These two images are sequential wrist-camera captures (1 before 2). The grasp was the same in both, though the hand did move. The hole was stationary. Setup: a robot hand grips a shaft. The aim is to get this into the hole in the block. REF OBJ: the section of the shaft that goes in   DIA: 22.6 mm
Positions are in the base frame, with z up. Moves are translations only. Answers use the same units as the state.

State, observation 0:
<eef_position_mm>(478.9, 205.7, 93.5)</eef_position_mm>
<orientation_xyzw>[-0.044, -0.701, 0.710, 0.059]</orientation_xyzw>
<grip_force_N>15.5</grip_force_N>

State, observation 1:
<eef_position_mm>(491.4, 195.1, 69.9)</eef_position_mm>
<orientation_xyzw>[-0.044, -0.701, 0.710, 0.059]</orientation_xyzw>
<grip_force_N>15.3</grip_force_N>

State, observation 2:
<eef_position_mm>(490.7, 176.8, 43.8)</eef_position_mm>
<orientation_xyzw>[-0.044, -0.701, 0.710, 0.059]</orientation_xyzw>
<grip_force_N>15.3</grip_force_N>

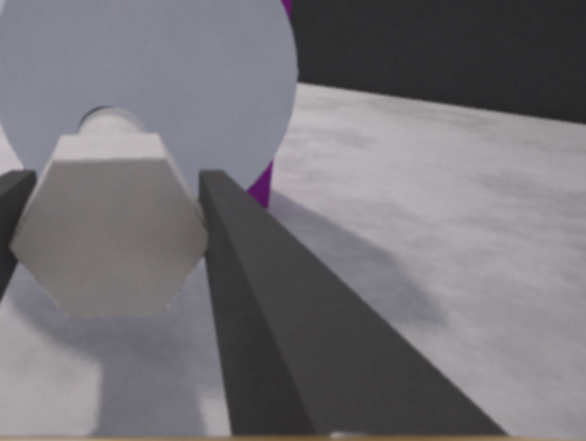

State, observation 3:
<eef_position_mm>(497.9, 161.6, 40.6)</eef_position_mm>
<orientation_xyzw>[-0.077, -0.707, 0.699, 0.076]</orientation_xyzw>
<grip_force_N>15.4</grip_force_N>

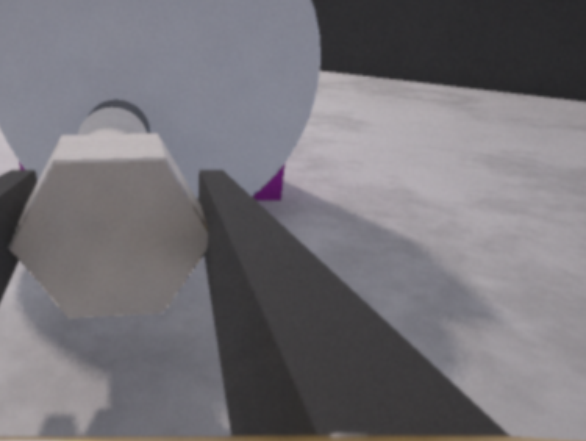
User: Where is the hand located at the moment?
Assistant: (497.9, 161.6, 40.6)
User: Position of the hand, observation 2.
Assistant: (490.7, 176.8, 43.8)
